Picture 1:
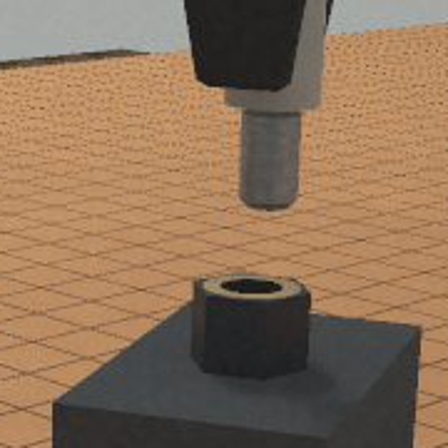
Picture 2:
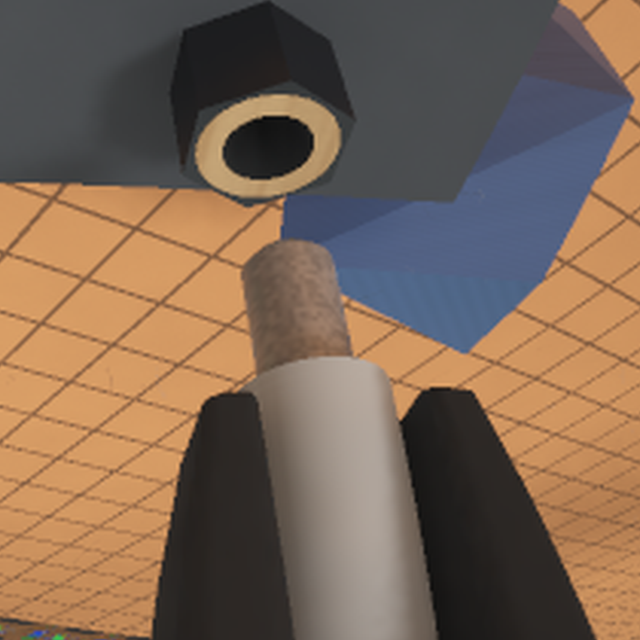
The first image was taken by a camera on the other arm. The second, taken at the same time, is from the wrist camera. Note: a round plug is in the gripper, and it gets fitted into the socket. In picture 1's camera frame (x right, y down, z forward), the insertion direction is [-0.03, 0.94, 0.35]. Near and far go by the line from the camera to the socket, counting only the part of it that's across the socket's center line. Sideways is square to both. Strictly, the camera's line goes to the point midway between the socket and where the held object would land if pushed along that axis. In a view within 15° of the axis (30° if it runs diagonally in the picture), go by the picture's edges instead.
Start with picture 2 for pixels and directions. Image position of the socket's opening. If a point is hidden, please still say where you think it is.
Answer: [268, 148]
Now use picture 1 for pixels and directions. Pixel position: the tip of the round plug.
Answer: [267, 206]
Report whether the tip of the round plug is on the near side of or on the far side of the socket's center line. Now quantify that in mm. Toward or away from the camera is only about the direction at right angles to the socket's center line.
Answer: Near side, 0.4 mm
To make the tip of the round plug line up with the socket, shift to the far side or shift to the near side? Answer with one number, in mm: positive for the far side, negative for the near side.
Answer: +0.4
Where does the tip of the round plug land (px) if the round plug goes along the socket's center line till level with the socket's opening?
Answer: [263, 288]
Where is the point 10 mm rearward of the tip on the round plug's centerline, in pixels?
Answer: [270, 133]
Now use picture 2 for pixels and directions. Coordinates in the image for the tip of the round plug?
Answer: [284, 258]
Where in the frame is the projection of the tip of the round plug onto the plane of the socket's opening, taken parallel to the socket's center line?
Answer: [264, 161]
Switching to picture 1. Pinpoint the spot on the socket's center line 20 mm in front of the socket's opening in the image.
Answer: [257, 143]
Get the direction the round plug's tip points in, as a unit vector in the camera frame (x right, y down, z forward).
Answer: [-0.03, 0.94, 0.35]
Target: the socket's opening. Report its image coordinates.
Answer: [251, 286]
